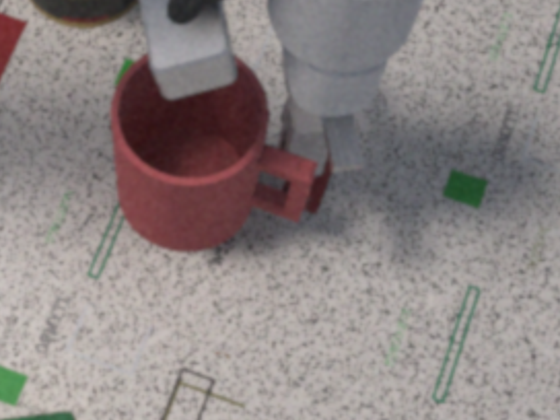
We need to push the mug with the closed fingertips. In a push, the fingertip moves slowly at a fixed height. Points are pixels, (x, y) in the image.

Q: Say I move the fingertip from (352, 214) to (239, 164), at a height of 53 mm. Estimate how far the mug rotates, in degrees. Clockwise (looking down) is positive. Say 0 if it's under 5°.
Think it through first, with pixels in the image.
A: In the image, it goes mostly left.
The center of mass is at (198, 163). Projected to the push's height, it's at (199, 144).
The push's line passes through the center of mass.
Pushing left, through the center of mass, slides it with almost no turn.
Answer: 0
